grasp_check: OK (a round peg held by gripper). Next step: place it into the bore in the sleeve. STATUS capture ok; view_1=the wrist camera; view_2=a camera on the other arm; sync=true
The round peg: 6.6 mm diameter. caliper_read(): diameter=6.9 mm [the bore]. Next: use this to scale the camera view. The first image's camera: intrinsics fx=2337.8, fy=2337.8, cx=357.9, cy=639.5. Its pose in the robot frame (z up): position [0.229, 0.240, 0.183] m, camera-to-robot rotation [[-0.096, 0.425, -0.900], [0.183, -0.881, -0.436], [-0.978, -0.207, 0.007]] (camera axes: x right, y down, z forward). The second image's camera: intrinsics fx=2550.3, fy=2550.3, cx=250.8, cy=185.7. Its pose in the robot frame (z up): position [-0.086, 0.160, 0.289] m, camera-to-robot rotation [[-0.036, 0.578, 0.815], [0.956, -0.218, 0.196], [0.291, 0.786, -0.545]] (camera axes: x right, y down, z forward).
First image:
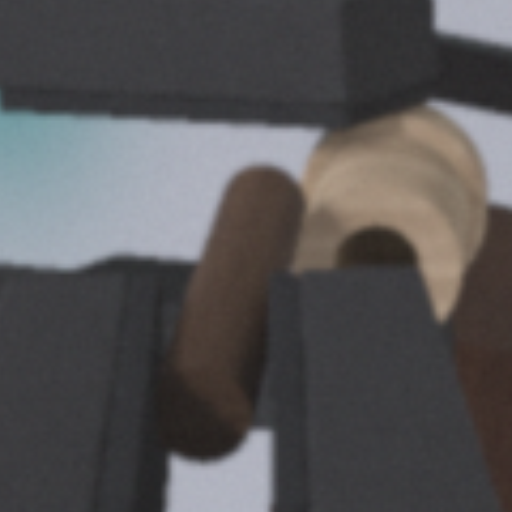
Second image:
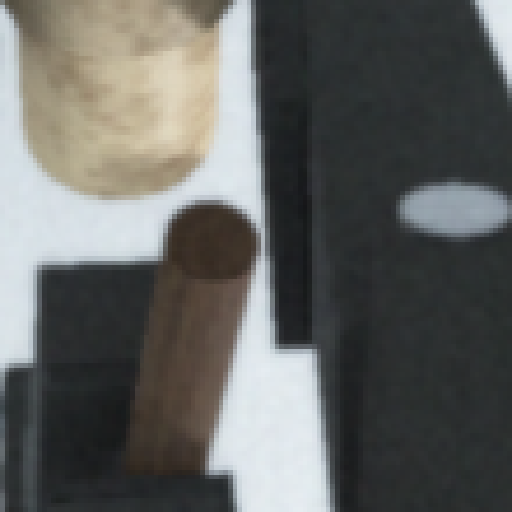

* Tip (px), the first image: (264, 205)
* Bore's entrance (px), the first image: (377, 267)
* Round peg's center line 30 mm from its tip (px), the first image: (216, 363)
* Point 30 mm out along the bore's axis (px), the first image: (347, 394)
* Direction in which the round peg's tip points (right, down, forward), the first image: [0.07, -0.50, 0.86]
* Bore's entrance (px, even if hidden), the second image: (119, 119)
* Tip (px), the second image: (212, 240)
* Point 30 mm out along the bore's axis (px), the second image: (122, 345)
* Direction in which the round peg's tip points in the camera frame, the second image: [0.13, -0.56, -0.82]
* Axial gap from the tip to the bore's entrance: 2.6 mm
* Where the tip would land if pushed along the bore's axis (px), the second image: (213, 219)
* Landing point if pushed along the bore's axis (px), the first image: (267, 196)

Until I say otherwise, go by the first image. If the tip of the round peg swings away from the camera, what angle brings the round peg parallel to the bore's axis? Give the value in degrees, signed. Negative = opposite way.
4.8

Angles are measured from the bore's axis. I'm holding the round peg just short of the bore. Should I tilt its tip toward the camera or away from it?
Away from the camera.

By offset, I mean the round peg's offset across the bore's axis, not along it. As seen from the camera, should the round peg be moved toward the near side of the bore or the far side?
far

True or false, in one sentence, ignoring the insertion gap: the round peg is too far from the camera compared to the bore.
False, it is not too far from the camera.

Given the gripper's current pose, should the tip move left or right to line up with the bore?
Right

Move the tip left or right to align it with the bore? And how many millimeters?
Right, 9.8 mm

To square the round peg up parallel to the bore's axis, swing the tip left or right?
Right

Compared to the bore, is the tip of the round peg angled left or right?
Left.

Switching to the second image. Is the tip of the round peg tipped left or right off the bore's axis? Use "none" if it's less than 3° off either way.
Right

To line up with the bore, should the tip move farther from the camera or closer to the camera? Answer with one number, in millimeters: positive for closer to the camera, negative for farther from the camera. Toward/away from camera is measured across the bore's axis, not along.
-7.9

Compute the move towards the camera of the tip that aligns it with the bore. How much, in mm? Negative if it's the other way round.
-7.9
